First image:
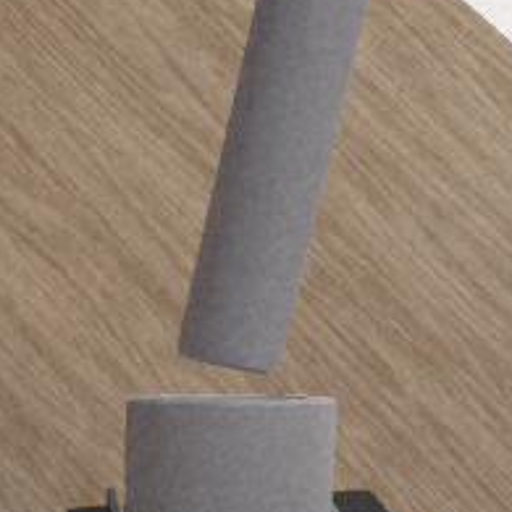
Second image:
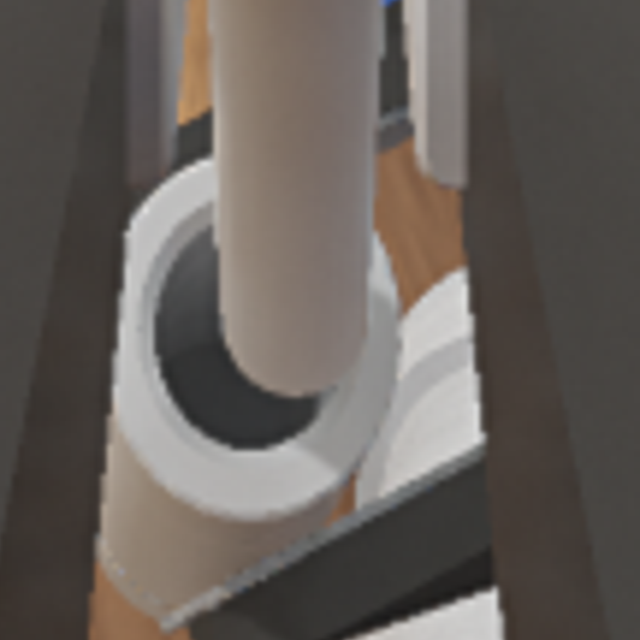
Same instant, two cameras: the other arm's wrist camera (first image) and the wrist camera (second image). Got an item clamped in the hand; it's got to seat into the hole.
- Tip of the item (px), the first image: (225, 365)
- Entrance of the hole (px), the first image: (229, 397)
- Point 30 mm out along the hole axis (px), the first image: (239, 110)
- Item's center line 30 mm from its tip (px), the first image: (294, 75)
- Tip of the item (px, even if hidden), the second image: (295, 313)
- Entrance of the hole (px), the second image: (252, 324)
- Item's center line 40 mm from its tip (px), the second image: (295, 24)
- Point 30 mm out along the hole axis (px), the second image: (290, 214)
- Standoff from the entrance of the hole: 3.5 mm
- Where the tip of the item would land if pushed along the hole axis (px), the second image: (290, 325)
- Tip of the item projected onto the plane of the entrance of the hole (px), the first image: (224, 398)
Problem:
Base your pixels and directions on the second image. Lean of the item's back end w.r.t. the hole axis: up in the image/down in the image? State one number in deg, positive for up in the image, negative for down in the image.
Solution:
10
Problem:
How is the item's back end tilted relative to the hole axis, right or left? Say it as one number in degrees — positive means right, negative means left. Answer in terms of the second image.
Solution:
-5
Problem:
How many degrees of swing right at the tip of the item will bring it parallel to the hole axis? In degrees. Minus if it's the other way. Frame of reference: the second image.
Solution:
-5
